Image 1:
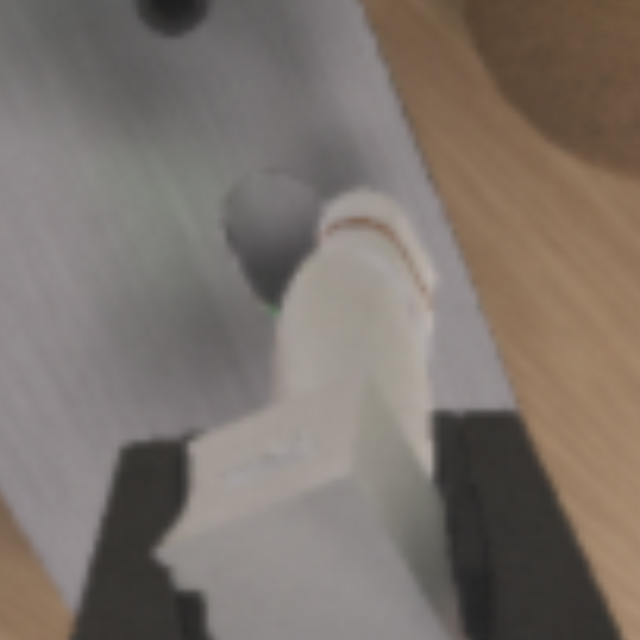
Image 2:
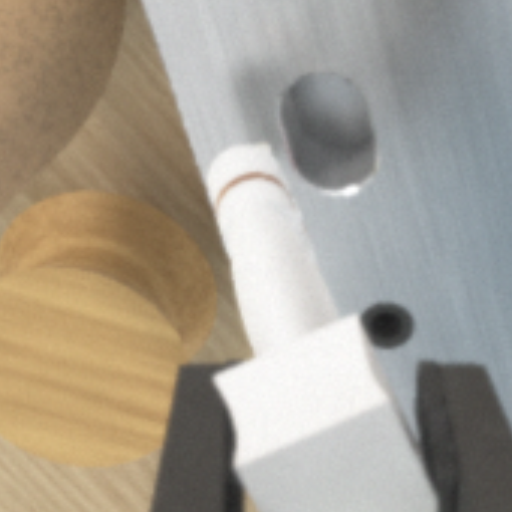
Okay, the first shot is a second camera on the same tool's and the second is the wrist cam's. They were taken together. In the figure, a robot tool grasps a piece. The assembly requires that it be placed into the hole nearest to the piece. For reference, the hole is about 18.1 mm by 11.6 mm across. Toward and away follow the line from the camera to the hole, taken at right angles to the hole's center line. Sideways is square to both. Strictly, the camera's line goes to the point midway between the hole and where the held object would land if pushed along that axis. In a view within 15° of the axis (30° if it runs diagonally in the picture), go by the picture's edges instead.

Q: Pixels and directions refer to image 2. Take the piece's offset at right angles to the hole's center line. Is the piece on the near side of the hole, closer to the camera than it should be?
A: No
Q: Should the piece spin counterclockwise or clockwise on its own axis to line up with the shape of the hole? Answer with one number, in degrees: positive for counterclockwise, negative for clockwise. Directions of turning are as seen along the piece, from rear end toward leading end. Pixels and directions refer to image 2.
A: -6.7
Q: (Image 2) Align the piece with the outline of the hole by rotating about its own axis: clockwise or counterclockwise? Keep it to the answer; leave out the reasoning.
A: clockwise
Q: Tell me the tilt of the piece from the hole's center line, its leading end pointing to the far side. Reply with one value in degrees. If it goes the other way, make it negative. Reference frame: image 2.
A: +2.8
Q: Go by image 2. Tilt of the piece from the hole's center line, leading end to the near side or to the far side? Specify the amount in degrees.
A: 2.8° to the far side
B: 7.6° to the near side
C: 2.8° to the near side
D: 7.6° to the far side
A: A
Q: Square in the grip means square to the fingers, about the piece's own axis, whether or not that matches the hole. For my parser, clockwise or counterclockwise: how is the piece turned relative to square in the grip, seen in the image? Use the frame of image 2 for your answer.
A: counterclockwise
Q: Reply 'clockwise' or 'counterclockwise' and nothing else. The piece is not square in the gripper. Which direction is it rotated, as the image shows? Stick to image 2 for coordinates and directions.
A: counterclockwise
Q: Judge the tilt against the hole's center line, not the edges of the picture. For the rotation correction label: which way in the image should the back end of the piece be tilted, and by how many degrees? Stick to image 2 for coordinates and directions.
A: Left, 12.6°
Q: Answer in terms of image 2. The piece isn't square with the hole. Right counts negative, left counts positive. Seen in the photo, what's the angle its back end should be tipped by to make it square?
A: 12.6°
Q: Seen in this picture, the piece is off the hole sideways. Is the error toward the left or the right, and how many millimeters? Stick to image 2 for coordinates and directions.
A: Toward the left, 9.0 mm
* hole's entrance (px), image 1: [283, 245]
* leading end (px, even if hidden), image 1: [378, 252]
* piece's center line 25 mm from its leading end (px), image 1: [363, 357]
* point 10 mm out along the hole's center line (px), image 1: [293, 277]
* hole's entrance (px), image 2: [328, 134]
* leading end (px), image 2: [253, 194]
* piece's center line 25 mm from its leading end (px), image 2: [283, 292]
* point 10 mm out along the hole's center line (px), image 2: [325, 169]
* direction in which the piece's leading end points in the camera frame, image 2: [-0.14, -0.48, 0.86]
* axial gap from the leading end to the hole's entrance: 12.5 mm
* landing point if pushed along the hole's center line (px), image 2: [260, 150]
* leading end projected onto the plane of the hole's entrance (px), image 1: [360, 213]
